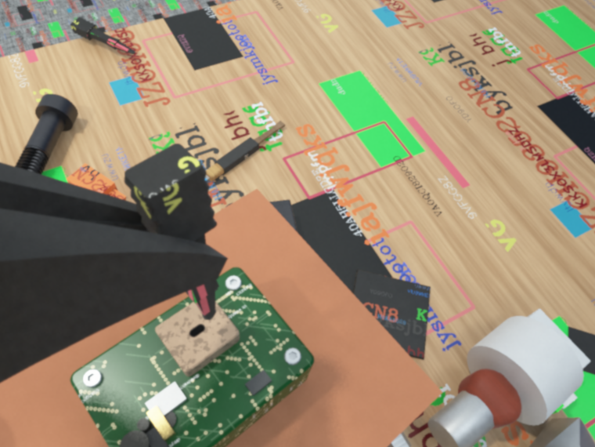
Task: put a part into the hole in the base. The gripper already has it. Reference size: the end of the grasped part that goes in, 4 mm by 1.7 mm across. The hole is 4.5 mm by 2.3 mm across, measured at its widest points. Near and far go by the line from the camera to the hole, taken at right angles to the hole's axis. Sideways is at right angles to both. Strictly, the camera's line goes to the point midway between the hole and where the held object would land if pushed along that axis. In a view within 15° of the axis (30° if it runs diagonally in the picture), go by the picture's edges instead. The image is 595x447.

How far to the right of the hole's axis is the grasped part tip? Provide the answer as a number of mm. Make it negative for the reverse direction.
5
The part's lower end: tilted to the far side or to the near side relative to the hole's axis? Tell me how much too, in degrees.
Near side, 5°
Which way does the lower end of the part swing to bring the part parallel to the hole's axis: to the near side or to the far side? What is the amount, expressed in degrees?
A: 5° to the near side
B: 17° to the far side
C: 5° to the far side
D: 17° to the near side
C
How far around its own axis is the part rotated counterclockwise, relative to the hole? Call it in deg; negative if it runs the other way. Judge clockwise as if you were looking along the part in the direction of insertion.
2
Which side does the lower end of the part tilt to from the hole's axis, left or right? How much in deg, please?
Right, 1°
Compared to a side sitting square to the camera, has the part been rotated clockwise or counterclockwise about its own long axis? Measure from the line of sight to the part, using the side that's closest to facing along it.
Counterclockwise
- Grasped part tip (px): (210, 317)
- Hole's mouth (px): (197, 330)
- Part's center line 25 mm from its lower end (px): (196, 272)
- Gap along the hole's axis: 7 mm
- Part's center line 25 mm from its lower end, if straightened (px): (201, 280)
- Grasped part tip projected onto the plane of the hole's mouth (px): (212, 325)
